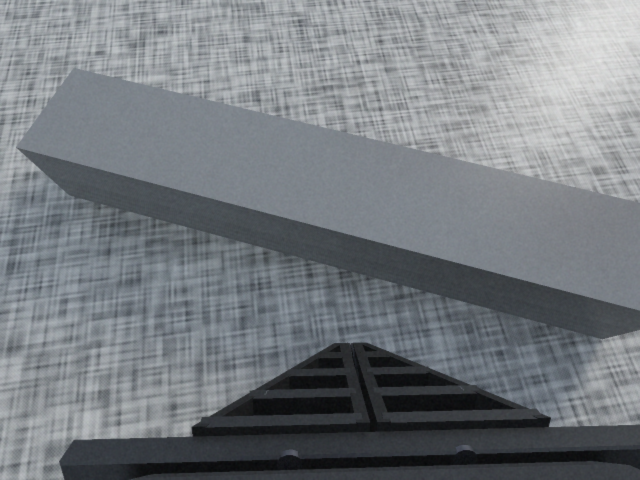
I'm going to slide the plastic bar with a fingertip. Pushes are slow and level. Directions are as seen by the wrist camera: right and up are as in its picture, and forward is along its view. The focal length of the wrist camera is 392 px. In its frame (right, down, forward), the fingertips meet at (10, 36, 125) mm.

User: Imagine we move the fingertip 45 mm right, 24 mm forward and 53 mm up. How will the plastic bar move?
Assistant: It slides, and turns counterclockwise by about 20° (seen from above).

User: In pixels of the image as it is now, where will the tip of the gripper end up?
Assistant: (462, 195)

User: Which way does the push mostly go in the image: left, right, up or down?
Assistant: up

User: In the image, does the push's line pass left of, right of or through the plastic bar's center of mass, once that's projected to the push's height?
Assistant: Right of it

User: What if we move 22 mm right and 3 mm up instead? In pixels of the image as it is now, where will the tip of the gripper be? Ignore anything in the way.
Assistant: (418, 343)
